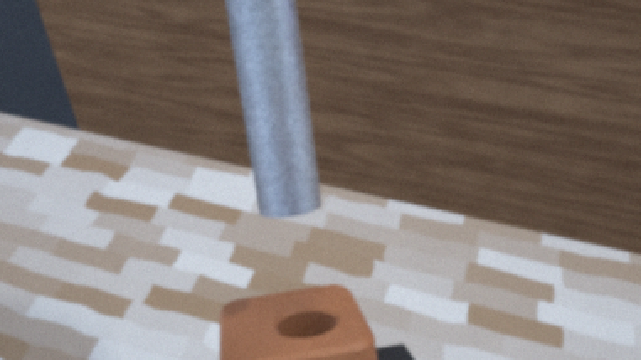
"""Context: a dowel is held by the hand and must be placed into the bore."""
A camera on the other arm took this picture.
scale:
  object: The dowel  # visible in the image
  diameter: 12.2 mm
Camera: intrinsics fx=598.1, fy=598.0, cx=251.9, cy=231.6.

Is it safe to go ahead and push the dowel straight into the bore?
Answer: Yes. It's lined up and straight, so guide it straight in.
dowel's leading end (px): (290, 208)
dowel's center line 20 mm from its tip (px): (275, 104)
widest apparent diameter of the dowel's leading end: 63 px
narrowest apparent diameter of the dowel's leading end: 17 px
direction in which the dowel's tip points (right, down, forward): [0.15, 0.94, 0.30]
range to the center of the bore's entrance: 12.5 cm
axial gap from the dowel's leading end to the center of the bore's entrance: 0.025 m
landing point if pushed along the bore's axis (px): (306, 322)
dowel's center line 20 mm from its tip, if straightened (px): (275, 104)
